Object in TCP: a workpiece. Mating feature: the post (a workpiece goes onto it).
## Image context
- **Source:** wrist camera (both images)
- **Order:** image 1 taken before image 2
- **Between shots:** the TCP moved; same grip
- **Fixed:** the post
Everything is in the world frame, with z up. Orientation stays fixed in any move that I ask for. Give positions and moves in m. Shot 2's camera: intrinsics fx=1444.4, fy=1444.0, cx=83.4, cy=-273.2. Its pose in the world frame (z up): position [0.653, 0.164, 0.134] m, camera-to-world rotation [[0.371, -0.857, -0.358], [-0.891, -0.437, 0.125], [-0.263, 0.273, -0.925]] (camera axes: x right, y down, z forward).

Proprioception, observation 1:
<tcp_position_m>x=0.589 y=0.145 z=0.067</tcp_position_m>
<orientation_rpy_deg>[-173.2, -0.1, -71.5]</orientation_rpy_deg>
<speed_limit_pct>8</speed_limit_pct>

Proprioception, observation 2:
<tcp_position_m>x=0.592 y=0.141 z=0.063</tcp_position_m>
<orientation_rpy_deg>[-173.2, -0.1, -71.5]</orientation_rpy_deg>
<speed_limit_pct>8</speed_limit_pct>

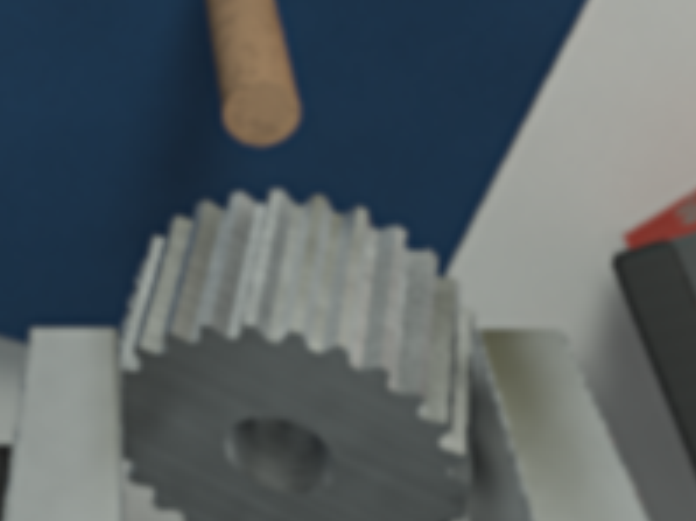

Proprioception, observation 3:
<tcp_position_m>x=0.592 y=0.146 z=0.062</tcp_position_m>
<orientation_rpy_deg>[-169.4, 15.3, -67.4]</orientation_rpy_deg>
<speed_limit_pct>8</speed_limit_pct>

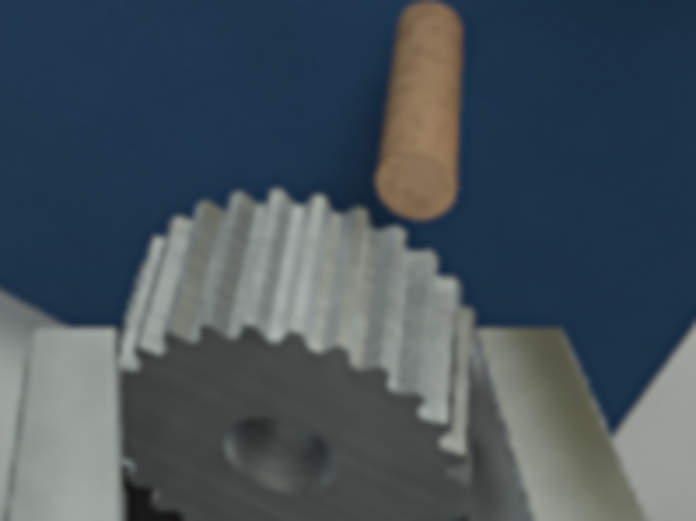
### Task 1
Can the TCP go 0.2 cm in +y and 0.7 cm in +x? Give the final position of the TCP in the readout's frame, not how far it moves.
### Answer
x=0.599 y=0.148 z=0.062

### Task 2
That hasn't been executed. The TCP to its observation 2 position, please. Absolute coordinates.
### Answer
x=0.592 y=0.141 z=0.063

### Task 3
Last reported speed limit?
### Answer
8%
